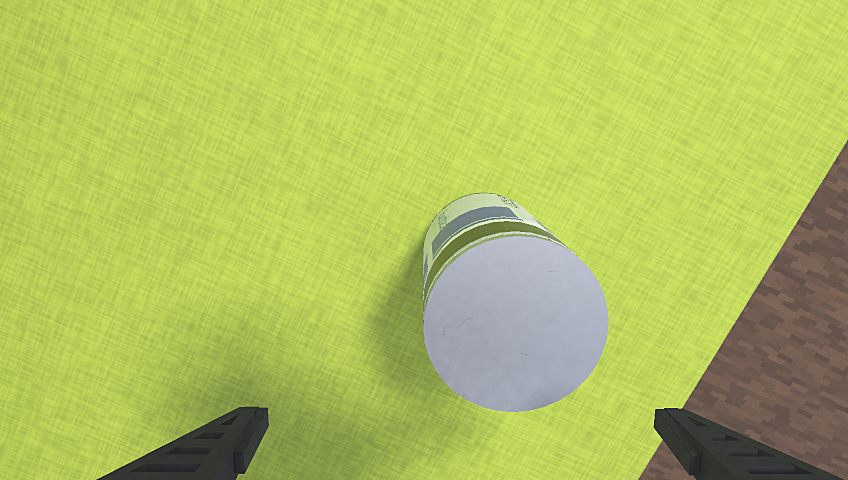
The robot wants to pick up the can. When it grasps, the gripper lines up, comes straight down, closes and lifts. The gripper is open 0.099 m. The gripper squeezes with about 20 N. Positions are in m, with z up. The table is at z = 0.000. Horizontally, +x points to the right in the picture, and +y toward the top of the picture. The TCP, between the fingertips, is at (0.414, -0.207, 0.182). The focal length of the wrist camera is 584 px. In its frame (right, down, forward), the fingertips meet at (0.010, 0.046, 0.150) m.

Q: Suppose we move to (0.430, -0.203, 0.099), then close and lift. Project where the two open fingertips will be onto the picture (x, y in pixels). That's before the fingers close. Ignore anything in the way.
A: (363, 303) and (615, 304)

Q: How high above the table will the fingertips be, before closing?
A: 0.099 m

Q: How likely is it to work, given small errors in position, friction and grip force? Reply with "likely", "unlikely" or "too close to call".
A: likely
